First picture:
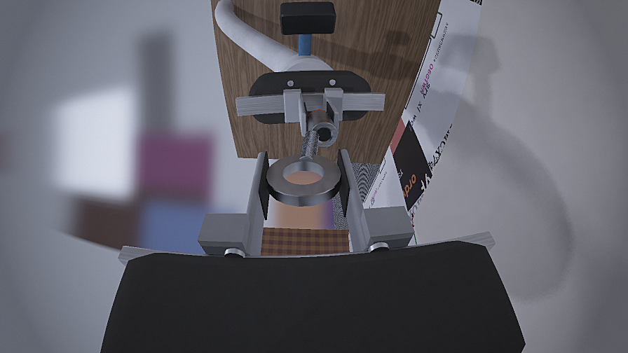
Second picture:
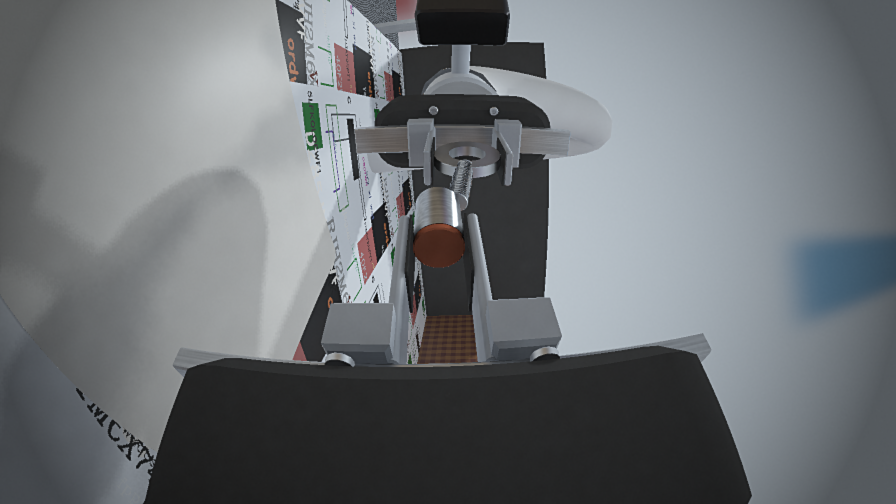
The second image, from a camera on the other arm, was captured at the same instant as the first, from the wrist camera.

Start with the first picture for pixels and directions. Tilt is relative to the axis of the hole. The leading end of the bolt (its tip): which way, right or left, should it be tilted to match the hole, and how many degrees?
Left, 10°
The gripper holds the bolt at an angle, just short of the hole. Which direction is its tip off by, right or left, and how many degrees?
Right, 10 degrees
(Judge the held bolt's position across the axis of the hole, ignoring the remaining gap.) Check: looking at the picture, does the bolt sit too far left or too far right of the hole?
Too far left
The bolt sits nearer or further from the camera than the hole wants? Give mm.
Nearer, 2 mm.
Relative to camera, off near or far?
Near
